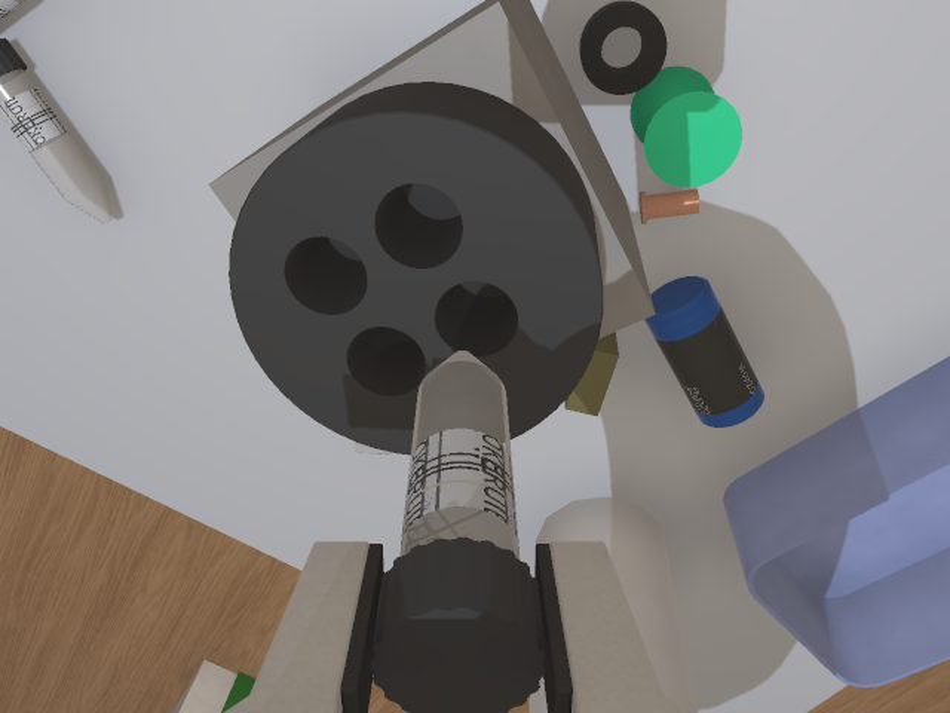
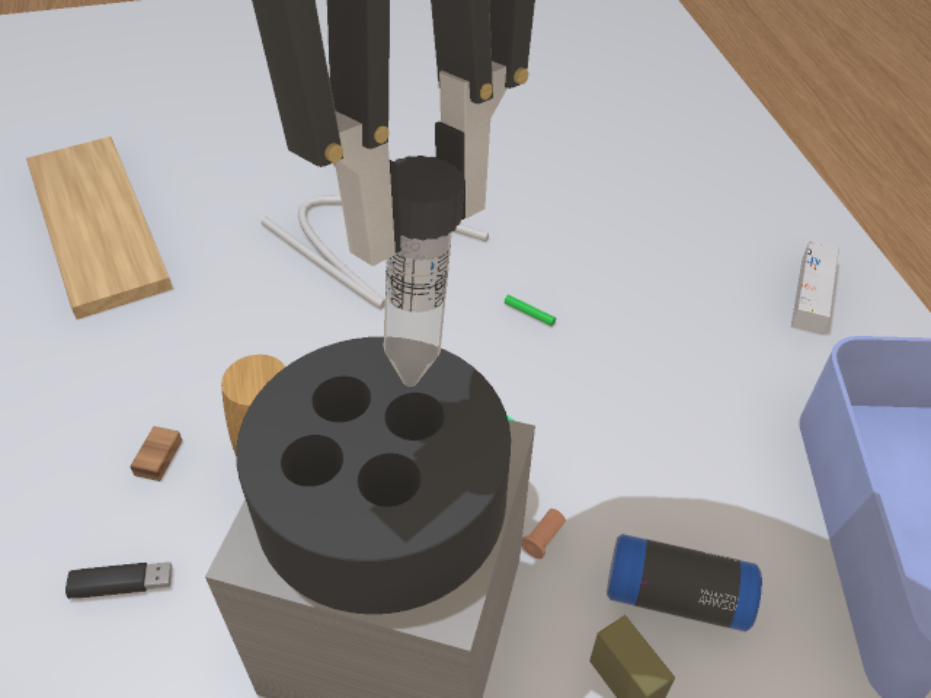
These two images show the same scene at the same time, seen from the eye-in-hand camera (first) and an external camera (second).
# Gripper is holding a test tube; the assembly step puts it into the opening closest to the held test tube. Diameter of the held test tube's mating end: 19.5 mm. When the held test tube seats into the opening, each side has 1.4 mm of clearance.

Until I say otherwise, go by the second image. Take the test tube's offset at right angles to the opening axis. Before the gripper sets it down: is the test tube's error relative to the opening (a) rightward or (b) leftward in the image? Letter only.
b

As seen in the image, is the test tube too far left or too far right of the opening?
Too far left

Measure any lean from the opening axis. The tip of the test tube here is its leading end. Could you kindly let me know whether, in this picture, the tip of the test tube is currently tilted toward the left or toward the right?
The tip is tilted toward the left.

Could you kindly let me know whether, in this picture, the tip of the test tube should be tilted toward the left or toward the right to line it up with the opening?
The tip should be tilted toward the right.

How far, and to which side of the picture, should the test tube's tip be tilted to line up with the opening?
5° to the right

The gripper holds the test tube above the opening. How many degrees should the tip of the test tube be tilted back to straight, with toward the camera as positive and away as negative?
-4°

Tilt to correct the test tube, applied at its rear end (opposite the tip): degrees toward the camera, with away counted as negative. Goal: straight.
4°

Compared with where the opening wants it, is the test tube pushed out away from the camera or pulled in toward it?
Pulled in

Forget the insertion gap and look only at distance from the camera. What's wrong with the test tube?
Too close to the camera.
